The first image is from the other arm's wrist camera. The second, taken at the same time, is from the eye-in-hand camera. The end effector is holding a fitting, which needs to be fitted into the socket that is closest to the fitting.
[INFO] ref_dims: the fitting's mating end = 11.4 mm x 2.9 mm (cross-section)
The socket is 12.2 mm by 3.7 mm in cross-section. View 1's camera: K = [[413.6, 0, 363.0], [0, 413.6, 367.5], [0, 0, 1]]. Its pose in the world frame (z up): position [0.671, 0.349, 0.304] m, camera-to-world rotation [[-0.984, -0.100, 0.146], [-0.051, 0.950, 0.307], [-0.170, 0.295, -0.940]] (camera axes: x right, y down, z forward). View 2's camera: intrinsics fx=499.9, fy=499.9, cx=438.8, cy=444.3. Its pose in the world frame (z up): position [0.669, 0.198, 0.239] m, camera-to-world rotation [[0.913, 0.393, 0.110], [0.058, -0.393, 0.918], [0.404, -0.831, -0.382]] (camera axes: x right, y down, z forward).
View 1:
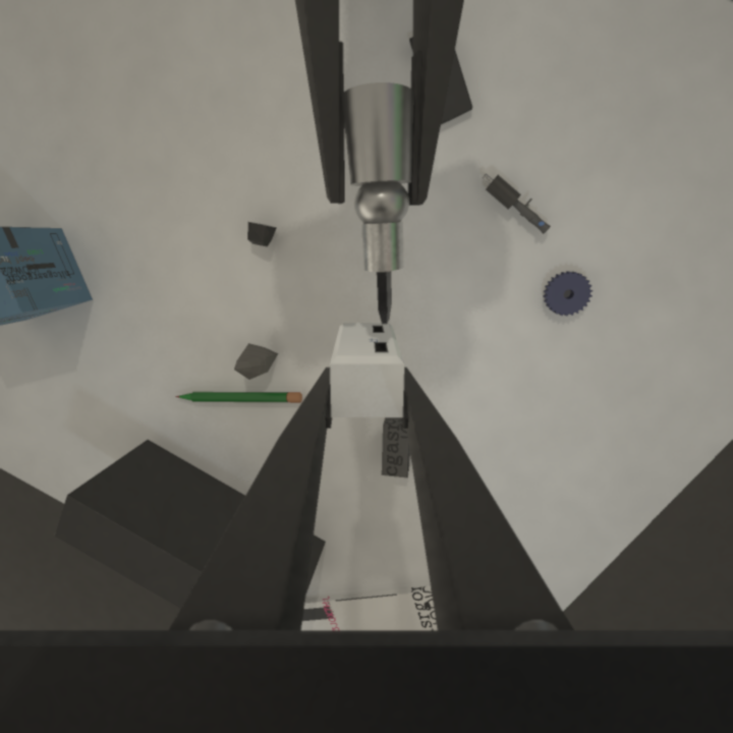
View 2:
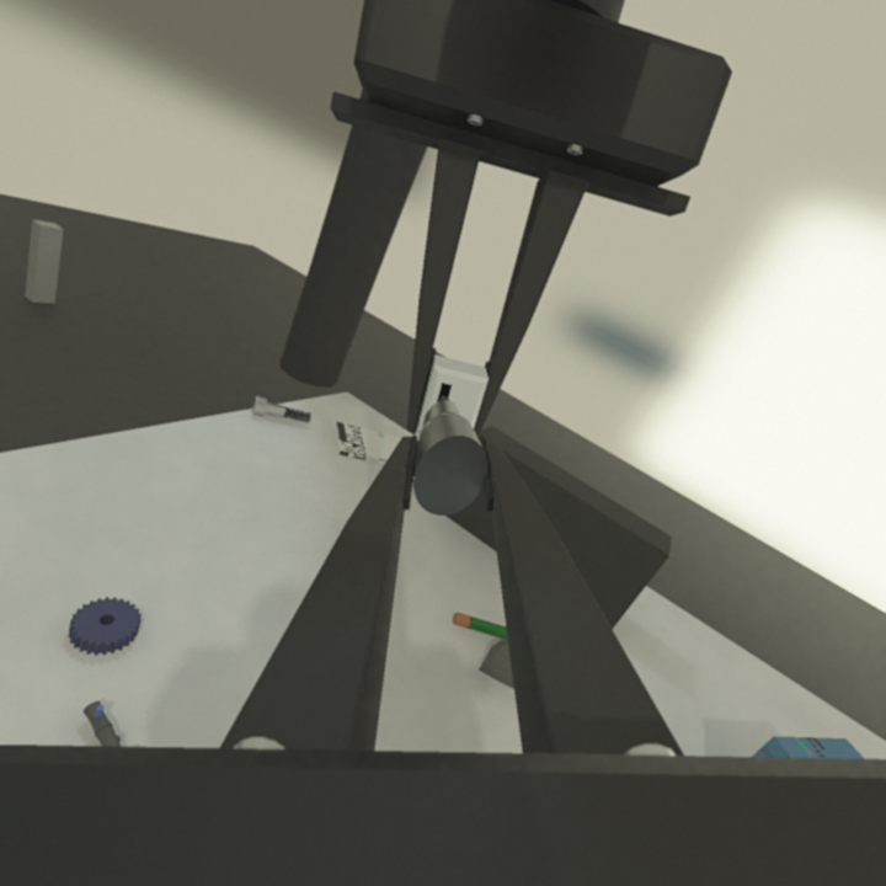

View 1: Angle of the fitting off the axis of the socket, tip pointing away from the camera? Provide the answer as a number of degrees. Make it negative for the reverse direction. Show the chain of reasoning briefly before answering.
Tip at (385, 321)
50 mm back along its center line: (379, 137)
If it were straight, that would be at (388, 139)
The difference has a component of 2.0 px nearer to the camera
At about 0.83 px/mm, that's 2.0 / 0.83 = 2.4 mm
Its rear end leans asin(2.4 / 50) = 3° that way, so its tip points further from the camera
So: 3
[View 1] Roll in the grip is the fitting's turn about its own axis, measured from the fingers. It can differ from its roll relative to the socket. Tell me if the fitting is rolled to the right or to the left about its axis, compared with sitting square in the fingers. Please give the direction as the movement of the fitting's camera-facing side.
left
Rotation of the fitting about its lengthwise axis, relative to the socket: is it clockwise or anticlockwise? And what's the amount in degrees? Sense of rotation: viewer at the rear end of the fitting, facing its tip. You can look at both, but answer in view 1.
10 degrees clockwise
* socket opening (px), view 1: (380, 347)
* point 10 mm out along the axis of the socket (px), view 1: (381, 315)
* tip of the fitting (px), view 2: (438, 407)
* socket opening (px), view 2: (442, 398)
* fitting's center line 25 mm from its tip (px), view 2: (442, 430)
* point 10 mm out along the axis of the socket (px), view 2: (442, 407)
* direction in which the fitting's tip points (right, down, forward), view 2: [-0.05, -0.38, 0.93]
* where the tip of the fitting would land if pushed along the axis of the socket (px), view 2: (438, 400)
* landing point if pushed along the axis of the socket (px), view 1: (385, 346)
